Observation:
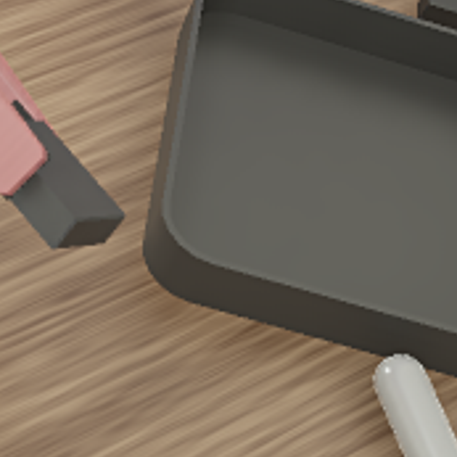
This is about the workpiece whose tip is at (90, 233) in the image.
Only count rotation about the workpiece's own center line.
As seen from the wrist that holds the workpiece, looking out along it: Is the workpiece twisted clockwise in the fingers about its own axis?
Yes
